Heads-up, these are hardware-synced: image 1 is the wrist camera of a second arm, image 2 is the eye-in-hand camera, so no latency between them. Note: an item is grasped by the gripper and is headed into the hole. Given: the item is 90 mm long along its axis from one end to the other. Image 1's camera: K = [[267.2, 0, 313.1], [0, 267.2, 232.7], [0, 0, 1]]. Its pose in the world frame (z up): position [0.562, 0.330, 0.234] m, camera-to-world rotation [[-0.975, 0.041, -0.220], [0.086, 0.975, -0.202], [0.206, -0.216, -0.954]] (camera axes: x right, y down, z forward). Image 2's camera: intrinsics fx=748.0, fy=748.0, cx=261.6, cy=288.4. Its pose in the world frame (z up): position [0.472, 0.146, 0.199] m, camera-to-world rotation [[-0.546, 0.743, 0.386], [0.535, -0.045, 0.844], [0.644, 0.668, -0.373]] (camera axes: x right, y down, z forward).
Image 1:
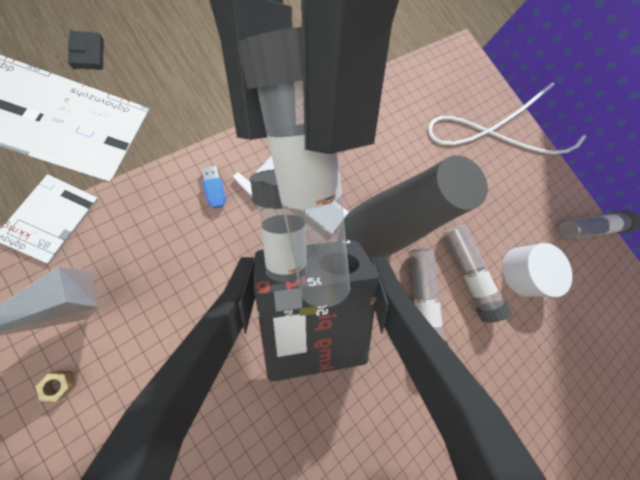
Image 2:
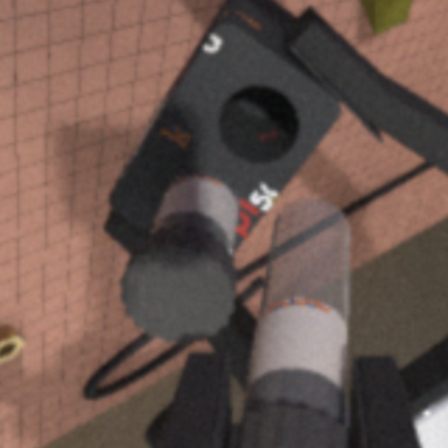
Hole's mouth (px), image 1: (339, 263)
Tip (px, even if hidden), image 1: (325, 290)
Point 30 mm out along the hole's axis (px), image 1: (341, 212)
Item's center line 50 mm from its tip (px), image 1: (308, 181)
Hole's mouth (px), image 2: (258, 125)
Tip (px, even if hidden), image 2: (311, 229)
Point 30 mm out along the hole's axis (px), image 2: (252, 167)
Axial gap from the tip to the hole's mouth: 6 mm
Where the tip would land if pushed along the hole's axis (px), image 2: (311, 219)
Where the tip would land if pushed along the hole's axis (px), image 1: (325, 301)
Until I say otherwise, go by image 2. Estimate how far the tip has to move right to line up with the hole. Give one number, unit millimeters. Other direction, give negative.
-16
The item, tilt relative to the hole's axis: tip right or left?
Right
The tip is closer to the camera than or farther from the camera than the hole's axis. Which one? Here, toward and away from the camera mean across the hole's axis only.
Farther
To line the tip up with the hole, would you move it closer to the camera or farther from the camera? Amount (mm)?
Closer, 27 mm
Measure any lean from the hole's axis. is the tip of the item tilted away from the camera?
no
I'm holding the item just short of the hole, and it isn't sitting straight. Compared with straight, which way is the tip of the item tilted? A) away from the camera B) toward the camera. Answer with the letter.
B
